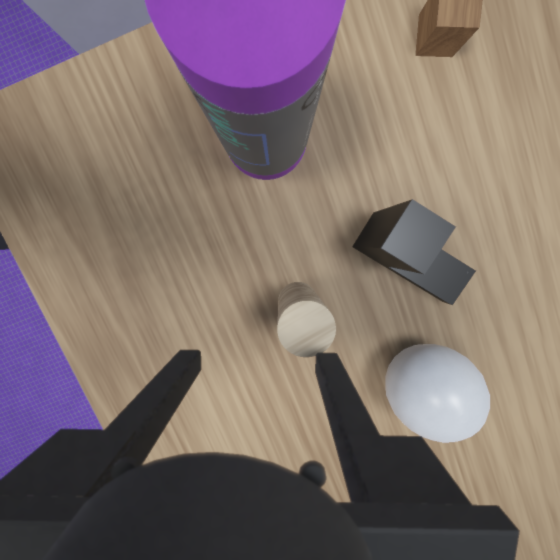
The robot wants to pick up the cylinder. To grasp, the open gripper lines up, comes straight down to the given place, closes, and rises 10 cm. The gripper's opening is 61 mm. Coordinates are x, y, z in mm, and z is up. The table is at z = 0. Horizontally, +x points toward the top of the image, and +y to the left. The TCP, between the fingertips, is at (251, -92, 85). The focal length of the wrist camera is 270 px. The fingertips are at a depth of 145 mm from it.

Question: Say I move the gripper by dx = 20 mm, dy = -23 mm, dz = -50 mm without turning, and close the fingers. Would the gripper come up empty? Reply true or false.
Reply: false

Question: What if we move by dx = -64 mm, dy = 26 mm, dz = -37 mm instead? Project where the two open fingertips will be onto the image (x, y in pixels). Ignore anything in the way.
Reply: (182, 425) and (269, 426)

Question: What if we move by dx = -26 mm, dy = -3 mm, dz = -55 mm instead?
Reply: (227, 362) and (309, 364)

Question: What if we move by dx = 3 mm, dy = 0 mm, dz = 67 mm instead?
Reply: (133, 450) and (345, 454)

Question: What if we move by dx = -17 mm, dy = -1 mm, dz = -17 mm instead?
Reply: (212, 375) and (313, 377)
